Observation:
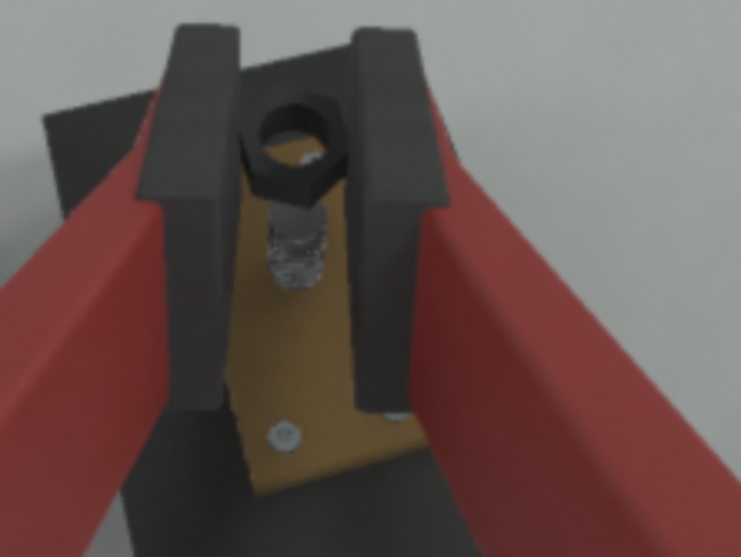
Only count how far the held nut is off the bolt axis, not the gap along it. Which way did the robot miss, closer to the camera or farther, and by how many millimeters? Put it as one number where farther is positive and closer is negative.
+3.4 mm
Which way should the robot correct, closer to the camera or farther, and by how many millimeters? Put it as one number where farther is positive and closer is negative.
-3.4 mm
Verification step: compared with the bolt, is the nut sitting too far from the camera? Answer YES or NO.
YES
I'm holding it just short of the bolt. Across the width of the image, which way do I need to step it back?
To the right.
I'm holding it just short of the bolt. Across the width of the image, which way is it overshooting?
To the left.
